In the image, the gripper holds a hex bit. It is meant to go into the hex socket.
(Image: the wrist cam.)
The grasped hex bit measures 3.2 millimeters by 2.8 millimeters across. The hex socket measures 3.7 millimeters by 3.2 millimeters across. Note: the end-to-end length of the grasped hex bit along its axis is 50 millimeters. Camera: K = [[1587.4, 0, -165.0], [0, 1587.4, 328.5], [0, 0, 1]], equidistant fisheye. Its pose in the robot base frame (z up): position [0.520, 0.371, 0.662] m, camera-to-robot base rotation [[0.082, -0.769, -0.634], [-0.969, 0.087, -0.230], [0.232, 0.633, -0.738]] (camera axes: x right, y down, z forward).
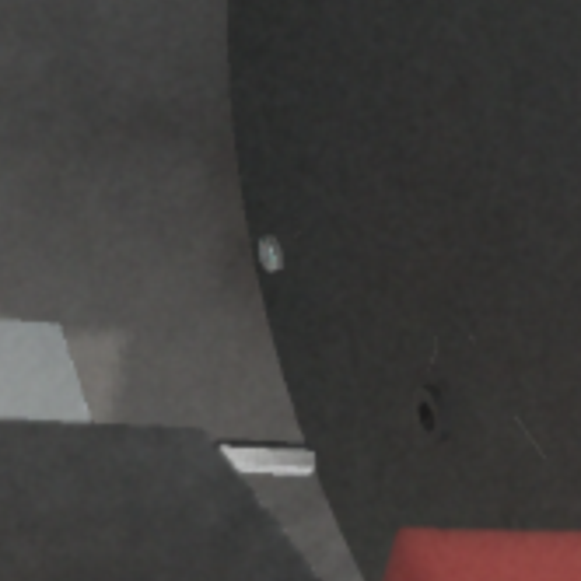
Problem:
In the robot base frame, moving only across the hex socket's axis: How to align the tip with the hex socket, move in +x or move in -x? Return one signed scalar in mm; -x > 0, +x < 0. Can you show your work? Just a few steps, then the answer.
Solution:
Move down in the image ≈ -0.9 mm, along [-0.62, -0.12, 0.78]
Move away from the camera ≈ -2.2 mm, along [-0.76, -0.15, -0.63]
x: -0.9 × -0.62 + -2.2 × -0.76 = 2.2 mm
So: -2.2
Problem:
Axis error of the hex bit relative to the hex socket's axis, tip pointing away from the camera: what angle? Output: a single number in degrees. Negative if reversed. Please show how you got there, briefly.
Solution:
If it were straight, the hex bit would be seen about 69° from end-on
It's seen about 71° from end-on
Its rear end leans 71 - 69 = 2° away from the camera, so its tip points toward the camera
So: -2
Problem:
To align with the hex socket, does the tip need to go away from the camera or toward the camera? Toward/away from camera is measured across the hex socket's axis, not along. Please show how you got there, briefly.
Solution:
Tip at (311,459), hex socket at (426,416)
Gap along the axis ≈ 12.8 mm
Pushed straight in, it lands at (420,427)
Its miss has a component of 8.8 px away from the camera
Scale that way ≈ 4.1 px/mm
Offset = 8.8 / 4.1 = 2.1 mm
So: Toward
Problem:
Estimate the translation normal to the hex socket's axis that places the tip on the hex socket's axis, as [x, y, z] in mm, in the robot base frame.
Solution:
[2.2, 0.4, 0.7]
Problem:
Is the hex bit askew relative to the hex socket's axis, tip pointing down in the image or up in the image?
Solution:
Down
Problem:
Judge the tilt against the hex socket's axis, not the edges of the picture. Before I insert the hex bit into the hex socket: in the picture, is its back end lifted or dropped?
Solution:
Lifted
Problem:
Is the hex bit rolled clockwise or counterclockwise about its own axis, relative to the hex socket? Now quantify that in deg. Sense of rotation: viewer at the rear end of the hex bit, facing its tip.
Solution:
Hard to tell from this view: somewhere between 20° clockwise and 31° counterclockwise. I'd look again from closer, or from another side.
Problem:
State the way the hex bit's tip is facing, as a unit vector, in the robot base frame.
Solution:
[0.02, -0.97, 0.25]
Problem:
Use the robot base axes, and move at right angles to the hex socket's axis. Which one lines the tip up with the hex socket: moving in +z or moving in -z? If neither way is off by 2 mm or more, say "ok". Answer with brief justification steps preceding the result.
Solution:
Move down in the image ≈ -0.9 mm, along [-0.62, -0.12, 0.78]
Move away from the camera ≈ -2.2 mm, along [-0.76, -0.15, -0.63]
z: -0.9 × 0.78 + -2.2 × -0.63 = 0.7 mm
So: ok
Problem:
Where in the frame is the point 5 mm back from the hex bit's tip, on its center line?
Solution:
(265,456)
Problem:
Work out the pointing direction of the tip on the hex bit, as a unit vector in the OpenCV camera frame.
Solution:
[1.00, 0.06, 0.03]
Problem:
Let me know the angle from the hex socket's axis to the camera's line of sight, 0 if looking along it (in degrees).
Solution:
64
